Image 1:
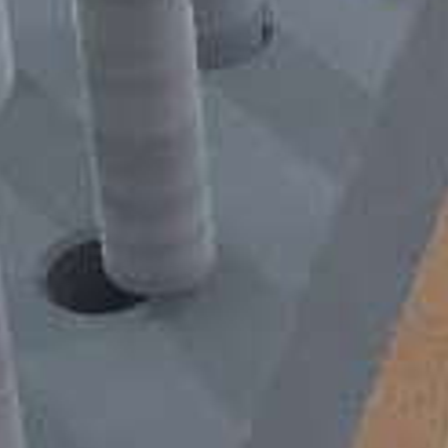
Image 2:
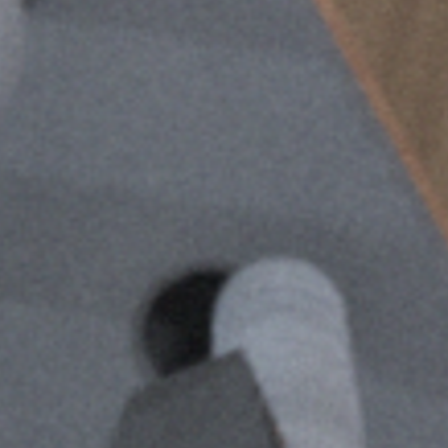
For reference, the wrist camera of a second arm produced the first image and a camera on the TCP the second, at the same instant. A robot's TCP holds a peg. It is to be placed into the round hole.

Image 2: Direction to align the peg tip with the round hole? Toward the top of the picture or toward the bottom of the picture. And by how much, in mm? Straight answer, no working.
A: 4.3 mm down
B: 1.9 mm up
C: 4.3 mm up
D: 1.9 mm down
D
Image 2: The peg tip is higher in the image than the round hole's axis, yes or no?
yes
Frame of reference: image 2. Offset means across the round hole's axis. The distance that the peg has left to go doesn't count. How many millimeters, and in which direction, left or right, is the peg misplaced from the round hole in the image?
4.7 mm, right
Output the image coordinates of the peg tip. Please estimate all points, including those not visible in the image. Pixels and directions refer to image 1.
(160, 266)
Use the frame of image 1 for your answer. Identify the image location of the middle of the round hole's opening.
(101, 269)
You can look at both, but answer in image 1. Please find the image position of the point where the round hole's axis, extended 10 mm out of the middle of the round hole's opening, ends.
(90, 176)
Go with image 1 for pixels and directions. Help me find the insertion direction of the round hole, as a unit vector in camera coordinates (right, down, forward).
[0.24, 0.68, 0.69]
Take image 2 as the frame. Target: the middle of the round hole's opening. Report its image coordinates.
(209, 338)
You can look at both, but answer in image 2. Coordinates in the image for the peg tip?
(279, 316)
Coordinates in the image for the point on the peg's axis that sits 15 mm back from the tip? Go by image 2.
(282, 379)
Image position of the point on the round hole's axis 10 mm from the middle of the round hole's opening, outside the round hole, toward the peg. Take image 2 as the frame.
(205, 379)
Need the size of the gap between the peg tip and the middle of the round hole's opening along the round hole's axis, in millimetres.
1.8
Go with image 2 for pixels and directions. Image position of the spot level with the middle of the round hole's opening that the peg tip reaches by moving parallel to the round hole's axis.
(279, 310)
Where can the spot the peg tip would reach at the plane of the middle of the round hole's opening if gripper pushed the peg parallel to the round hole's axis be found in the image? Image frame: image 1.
(161, 282)
